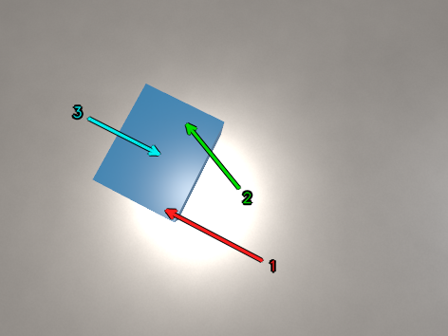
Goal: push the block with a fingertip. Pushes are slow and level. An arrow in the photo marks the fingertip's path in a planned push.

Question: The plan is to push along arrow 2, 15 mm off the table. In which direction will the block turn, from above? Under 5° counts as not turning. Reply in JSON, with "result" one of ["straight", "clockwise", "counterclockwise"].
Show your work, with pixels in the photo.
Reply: The push goes from (238, 187) to (187, 125).
In the photo, it goes mostly up.
The center of mass is at (163, 155).
The push's line passes right of the center of mass.
Pushing up, right of the center of mass, turns it counterclockwise.
Answer: {"result": "counterclockwise"}
